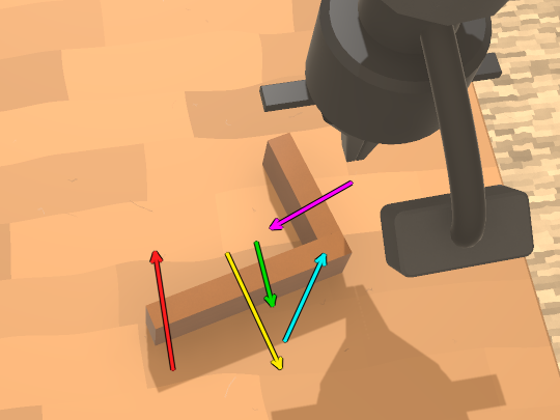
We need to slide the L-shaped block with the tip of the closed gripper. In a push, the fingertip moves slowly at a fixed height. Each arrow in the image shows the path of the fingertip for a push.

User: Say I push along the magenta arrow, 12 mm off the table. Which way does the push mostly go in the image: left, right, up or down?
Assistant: left

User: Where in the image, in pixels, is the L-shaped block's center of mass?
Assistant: (266, 254)

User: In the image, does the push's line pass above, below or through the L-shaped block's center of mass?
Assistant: Above it

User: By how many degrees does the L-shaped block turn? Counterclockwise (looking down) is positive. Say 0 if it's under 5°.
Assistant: 9
